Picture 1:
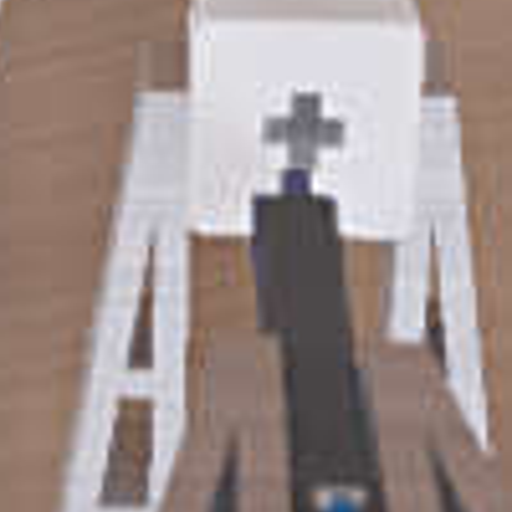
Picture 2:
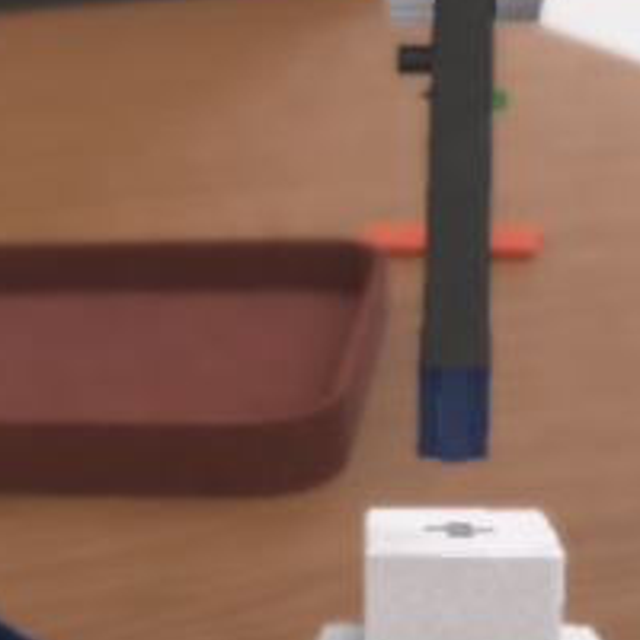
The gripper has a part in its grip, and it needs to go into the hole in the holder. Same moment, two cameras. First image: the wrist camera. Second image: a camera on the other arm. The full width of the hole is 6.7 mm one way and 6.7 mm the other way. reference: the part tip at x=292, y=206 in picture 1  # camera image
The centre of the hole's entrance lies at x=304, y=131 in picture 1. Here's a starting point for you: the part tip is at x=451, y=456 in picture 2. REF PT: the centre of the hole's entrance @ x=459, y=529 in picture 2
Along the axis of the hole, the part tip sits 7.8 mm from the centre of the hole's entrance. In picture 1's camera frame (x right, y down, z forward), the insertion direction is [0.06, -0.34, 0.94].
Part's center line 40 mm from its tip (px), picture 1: x=316, y=437
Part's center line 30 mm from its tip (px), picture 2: x=459, y=125
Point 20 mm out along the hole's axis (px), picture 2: x=464, y=322
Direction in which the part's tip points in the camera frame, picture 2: [0.00, 0.98, 0.22]
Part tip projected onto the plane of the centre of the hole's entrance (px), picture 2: x=449, y=537
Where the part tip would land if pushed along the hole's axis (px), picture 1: x=289, y=171
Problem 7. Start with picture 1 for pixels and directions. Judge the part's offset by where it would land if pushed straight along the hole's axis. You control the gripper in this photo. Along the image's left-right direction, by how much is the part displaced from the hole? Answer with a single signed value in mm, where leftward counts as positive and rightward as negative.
+1.6 mm
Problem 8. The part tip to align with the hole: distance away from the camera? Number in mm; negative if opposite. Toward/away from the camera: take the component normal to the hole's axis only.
-3.2
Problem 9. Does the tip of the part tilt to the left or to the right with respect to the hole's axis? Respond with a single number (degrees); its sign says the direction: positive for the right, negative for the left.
0
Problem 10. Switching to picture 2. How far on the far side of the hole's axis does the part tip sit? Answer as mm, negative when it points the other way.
-3.5
